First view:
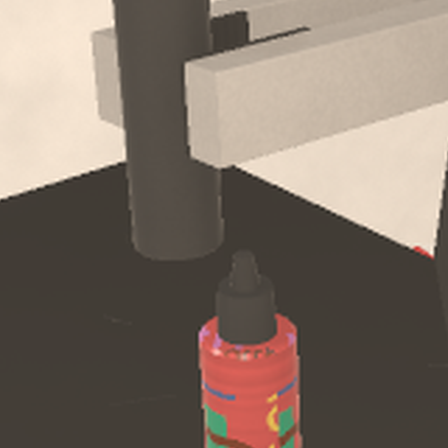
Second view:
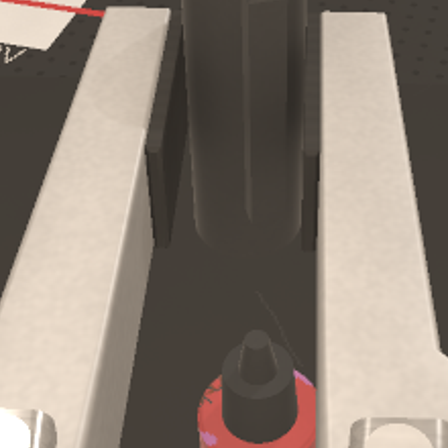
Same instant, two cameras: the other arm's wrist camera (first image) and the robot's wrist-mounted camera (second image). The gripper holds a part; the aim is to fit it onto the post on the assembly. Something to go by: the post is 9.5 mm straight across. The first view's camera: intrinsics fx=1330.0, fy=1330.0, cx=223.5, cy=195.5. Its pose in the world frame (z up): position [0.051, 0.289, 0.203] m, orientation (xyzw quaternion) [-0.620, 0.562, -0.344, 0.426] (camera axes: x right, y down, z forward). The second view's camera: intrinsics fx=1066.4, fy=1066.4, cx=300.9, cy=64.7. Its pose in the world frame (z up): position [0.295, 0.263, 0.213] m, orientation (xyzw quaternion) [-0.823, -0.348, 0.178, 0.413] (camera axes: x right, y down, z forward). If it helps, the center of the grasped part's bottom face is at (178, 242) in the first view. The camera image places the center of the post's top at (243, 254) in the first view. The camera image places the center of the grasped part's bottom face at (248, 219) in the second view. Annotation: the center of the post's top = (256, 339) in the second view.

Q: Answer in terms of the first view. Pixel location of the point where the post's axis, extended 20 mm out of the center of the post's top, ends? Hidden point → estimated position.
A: (237, 132)

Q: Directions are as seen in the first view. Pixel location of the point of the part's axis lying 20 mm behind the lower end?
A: (168, 111)

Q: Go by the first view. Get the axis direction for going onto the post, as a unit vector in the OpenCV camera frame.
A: [0.05, 0.92, 0.40]

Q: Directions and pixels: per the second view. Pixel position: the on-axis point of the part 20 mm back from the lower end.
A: (246, 92)

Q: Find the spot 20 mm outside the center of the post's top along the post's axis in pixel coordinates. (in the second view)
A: (250, 215)

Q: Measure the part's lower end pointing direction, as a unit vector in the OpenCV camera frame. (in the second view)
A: [-0.02, 0.79, 0.61]

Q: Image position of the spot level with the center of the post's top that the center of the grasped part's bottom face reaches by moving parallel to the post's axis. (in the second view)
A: (250, 258)

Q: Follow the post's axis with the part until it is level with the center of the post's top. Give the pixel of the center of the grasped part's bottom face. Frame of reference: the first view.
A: (181, 283)

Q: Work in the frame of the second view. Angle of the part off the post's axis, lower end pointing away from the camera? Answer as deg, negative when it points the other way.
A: +1

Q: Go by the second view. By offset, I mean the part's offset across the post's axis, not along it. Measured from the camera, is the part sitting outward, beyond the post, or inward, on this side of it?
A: Outward

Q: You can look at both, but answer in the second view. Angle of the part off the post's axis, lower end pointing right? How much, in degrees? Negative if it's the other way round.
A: -1
